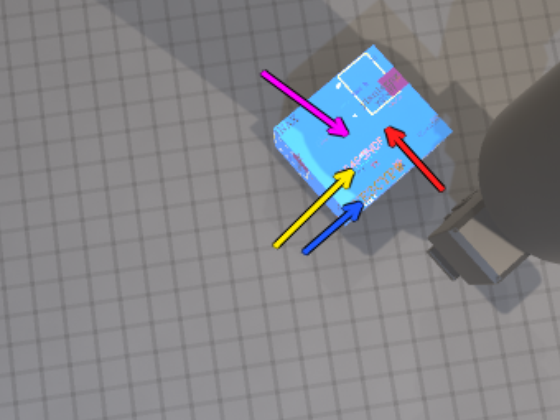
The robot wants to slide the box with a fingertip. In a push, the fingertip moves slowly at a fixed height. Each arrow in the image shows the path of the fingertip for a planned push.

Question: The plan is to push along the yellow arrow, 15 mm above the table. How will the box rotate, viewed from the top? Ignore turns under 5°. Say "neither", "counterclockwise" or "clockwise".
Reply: counterclockwise
